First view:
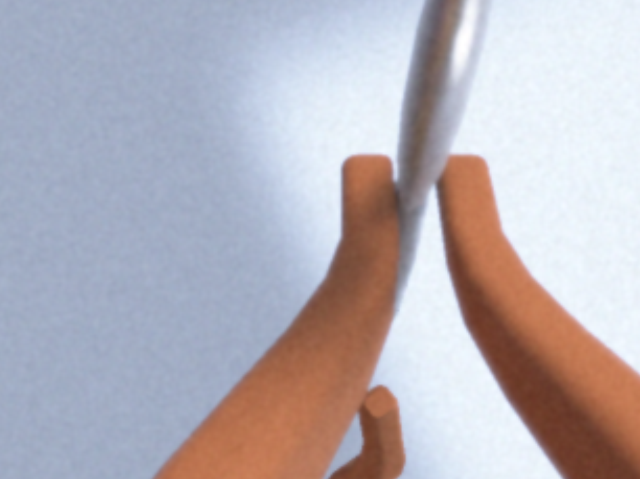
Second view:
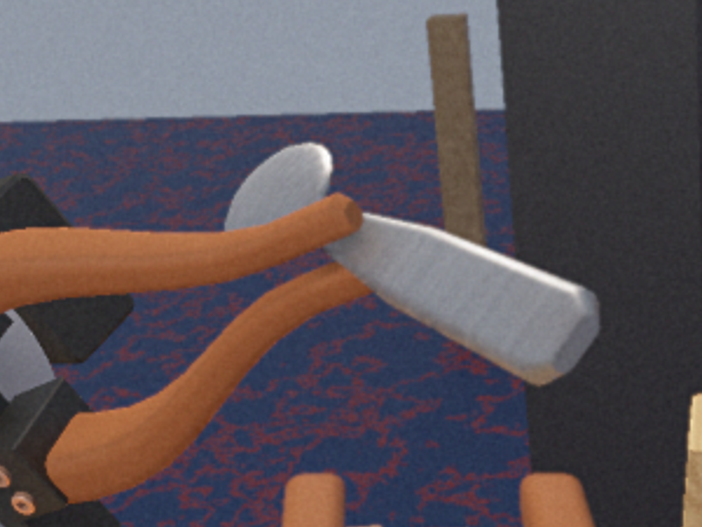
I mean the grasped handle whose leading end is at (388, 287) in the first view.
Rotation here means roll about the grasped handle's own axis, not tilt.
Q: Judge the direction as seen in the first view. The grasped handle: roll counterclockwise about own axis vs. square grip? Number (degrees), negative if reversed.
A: -14.3

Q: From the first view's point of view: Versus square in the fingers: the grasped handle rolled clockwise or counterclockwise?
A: clockwise
